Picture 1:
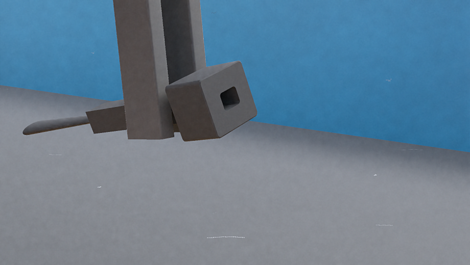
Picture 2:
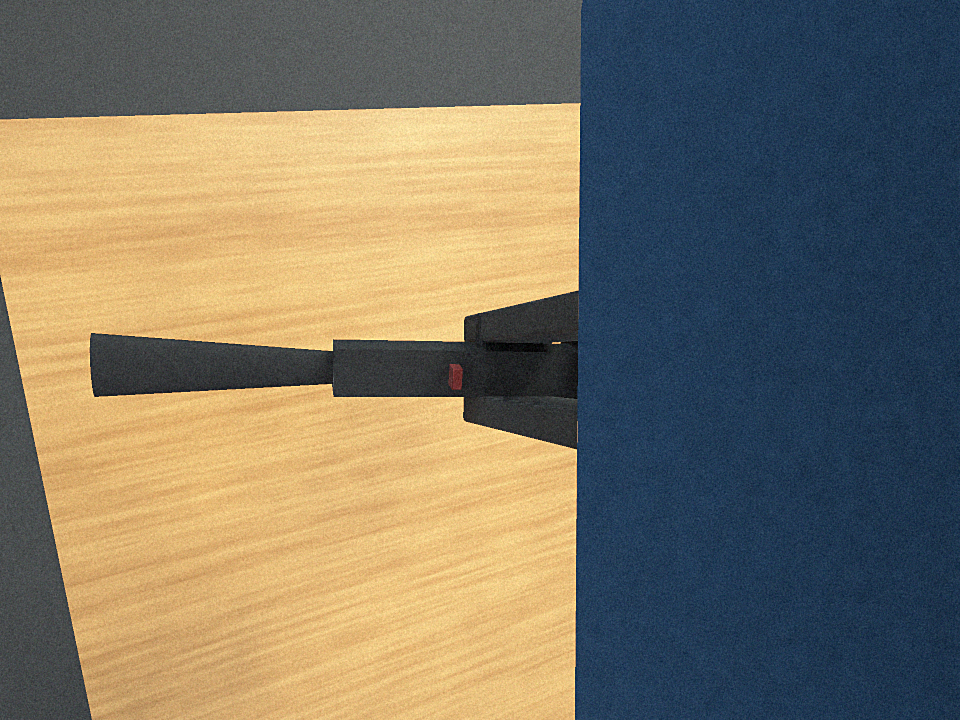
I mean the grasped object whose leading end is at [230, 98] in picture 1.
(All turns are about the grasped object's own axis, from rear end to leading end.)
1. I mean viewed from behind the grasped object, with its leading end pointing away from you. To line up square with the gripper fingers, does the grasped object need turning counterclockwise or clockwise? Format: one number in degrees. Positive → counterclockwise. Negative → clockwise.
15

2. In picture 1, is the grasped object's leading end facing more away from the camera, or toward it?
toward

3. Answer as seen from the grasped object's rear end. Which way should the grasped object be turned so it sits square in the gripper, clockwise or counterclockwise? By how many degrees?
15° counterclockwise

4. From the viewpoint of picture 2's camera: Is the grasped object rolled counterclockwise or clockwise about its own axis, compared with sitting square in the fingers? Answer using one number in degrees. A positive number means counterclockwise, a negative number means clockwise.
-15

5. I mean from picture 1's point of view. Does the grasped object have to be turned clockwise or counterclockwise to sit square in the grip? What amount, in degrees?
15° clockwise
